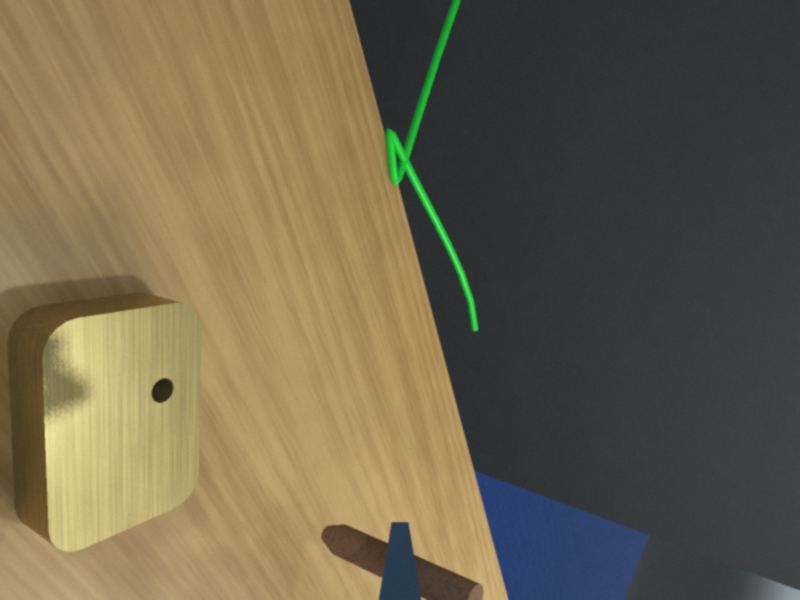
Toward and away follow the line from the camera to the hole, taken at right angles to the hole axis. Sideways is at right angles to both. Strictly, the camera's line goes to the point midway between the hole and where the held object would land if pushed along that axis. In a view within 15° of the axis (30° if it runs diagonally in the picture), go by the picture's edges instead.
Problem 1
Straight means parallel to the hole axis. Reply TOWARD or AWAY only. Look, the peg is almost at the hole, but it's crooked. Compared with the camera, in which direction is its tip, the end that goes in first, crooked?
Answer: AWAY
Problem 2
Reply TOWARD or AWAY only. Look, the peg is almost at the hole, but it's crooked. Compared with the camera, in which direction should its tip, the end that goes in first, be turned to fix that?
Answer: TOWARD
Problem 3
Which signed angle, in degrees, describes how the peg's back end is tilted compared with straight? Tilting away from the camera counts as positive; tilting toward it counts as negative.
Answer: -2°
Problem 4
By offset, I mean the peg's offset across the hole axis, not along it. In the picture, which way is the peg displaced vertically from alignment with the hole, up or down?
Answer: Down
